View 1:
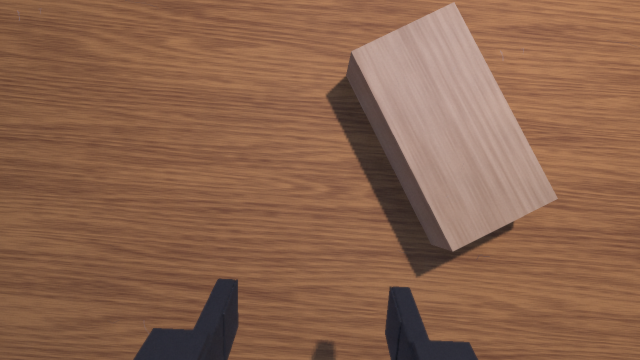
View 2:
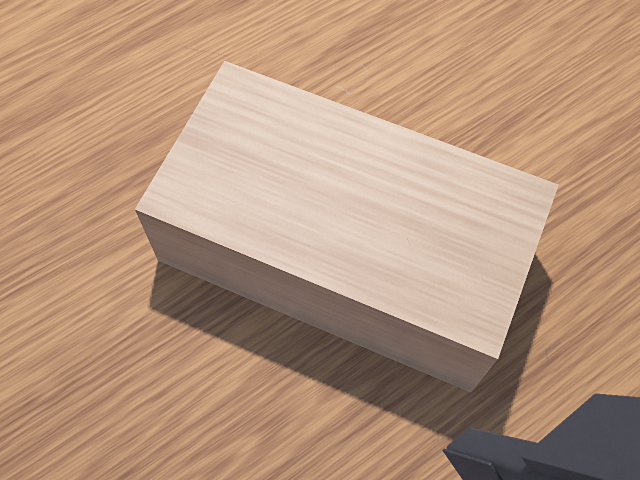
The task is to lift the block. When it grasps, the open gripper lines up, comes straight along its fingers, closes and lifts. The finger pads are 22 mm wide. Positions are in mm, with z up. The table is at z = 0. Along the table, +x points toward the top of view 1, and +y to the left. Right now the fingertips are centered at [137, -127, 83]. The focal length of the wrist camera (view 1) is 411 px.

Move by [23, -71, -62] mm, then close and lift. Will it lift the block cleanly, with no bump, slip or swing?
No.

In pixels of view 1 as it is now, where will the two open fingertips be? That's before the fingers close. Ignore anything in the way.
[385, 235] and [493, 240]

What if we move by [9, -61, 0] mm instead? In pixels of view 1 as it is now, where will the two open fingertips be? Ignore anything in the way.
[387, 281] and [535, 288]

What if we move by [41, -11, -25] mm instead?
[271, 203] and [399, 208]

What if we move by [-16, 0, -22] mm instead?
[246, 328] and [379, 334]

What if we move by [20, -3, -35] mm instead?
[257, 246] and [380, 251]
